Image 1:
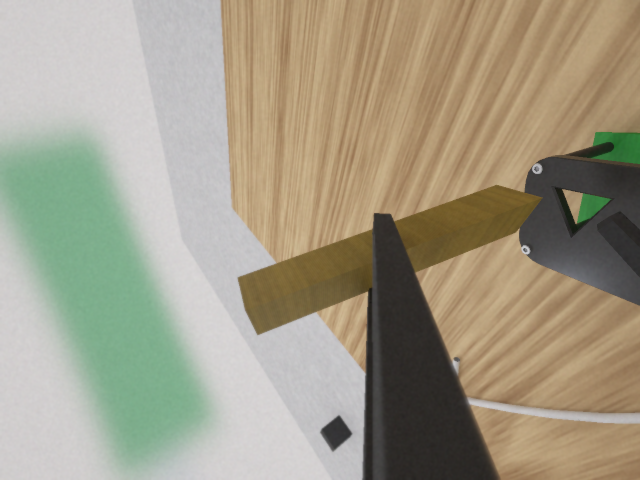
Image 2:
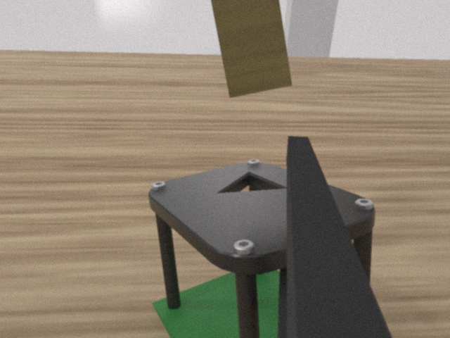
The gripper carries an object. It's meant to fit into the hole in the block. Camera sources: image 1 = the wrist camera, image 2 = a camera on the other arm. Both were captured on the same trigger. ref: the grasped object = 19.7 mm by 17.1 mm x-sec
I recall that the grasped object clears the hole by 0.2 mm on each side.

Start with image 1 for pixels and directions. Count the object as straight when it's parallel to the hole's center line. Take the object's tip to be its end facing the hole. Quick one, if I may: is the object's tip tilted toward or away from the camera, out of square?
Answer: Toward
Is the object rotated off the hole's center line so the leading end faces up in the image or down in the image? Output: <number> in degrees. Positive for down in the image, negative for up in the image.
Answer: -1
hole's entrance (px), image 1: [577, 207]
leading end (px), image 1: [517, 205]
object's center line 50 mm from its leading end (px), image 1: [398, 250]
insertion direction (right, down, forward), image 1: [0.90, -0.28, 0.33]
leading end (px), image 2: [259, 90]
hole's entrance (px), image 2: [251, 183]
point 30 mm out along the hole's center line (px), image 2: [246, 91]
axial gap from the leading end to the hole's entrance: 29 mm
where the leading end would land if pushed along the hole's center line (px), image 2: [263, 175]
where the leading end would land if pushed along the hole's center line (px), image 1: [569, 187]
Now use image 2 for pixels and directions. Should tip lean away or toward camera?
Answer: away
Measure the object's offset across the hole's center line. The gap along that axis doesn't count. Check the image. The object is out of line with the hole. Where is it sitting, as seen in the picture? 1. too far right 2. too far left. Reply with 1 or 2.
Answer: 1
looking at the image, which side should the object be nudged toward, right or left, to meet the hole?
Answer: left
